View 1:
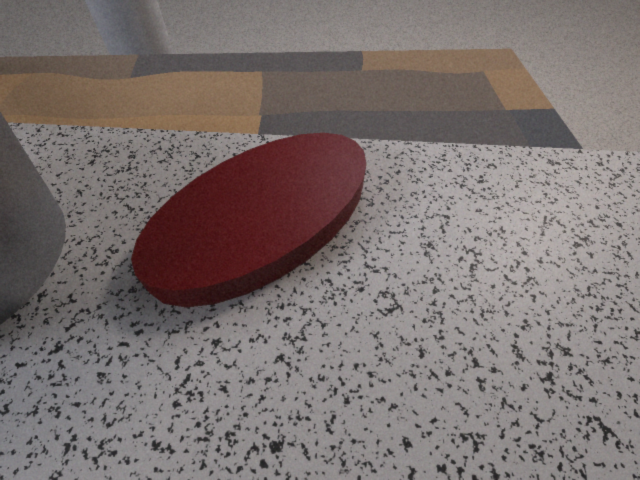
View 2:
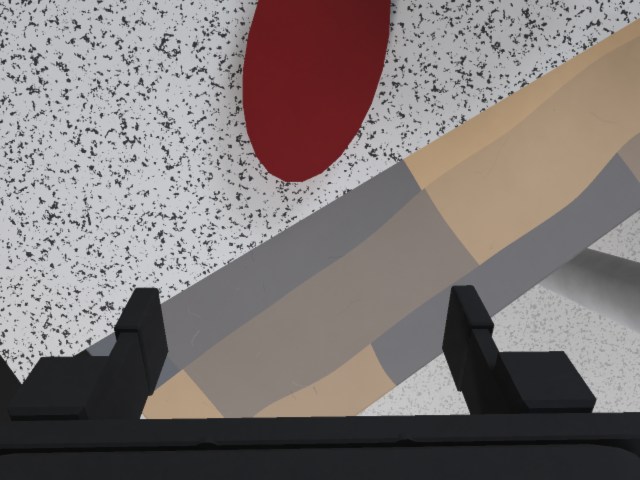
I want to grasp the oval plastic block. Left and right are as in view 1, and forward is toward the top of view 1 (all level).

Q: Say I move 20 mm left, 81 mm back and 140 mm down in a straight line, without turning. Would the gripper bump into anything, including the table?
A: Yes
